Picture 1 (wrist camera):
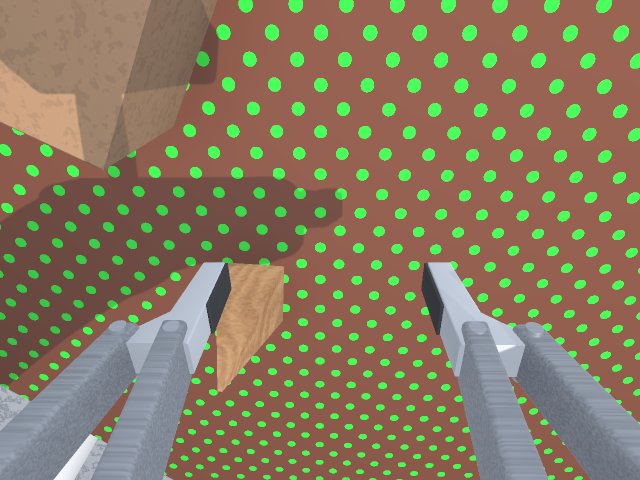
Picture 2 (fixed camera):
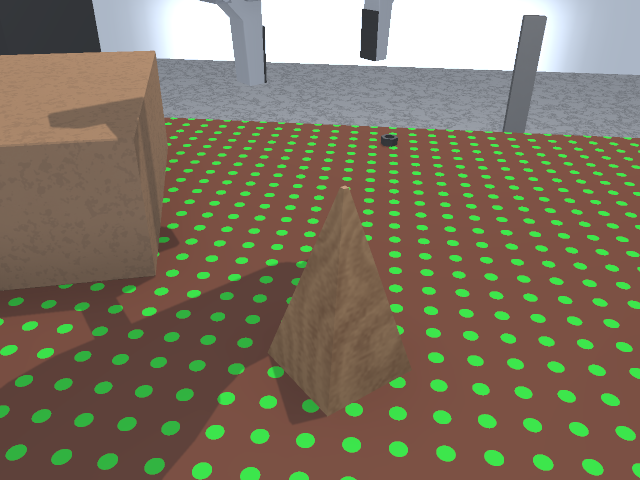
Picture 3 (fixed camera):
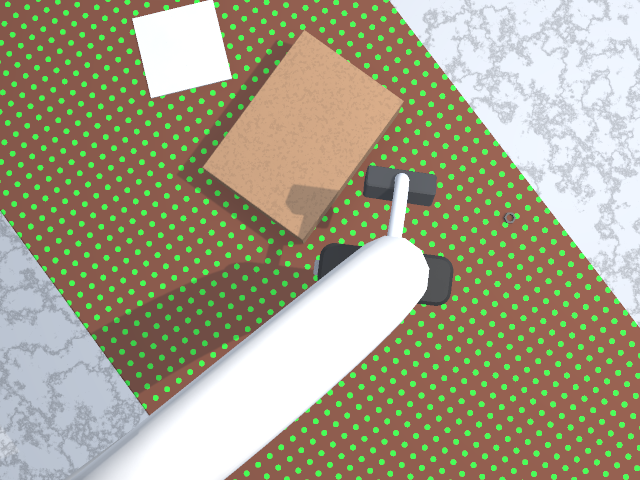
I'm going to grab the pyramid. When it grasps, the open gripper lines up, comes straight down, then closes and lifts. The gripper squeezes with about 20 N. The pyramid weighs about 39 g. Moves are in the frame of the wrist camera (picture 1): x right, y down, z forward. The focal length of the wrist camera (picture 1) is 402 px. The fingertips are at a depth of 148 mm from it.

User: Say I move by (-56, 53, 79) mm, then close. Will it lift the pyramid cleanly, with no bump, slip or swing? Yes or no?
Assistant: Yes

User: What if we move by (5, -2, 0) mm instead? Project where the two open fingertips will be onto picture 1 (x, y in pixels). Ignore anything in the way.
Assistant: (243, 270) and (436, 270)

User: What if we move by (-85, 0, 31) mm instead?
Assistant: (55, 269) and (212, 269)

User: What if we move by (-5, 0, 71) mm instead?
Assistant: (250, 264) and (380, 264)

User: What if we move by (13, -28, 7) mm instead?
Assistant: (267, 202) and (451, 201)

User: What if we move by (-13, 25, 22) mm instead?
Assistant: (211, 329) and (378, 329)

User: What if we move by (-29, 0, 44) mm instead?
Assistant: (190, 267) and (338, 267)

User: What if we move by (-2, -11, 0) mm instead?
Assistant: (224, 247) and (417, 246)
